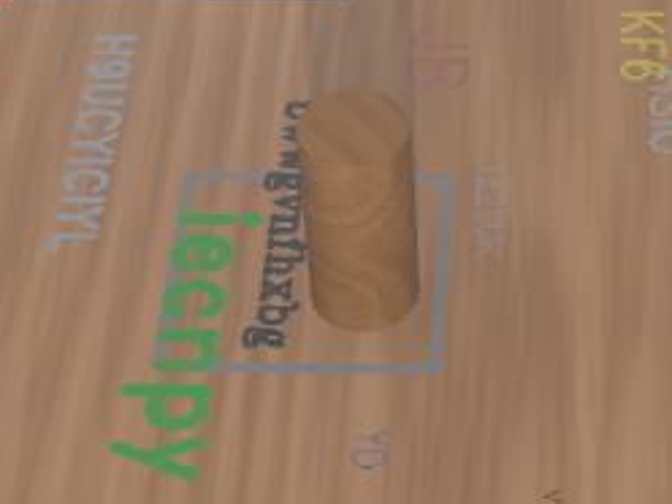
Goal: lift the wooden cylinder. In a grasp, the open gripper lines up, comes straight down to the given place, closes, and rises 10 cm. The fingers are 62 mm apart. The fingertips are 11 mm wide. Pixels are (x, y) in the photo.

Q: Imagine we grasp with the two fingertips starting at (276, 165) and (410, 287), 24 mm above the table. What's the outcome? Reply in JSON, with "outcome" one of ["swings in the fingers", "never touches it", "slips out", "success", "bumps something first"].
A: {"outcome": "success"}
